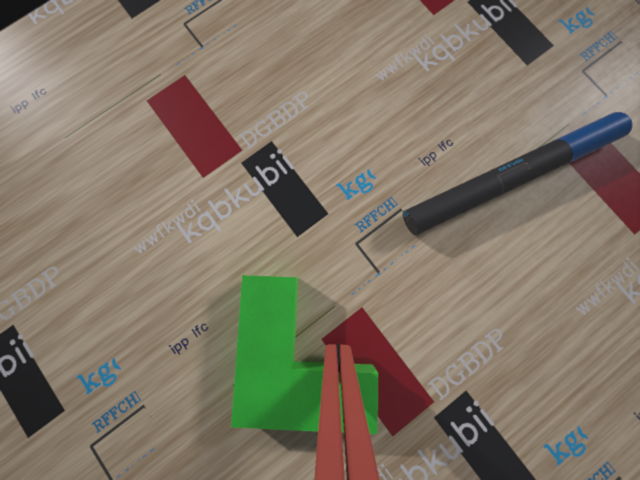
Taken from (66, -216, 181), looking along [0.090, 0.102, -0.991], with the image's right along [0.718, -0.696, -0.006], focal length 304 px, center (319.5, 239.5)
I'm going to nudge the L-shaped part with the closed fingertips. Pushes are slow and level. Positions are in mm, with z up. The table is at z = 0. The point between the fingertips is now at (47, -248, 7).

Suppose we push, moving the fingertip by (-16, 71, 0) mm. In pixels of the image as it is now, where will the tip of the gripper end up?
(230, 277)

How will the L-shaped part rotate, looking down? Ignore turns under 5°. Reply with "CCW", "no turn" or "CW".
CCW
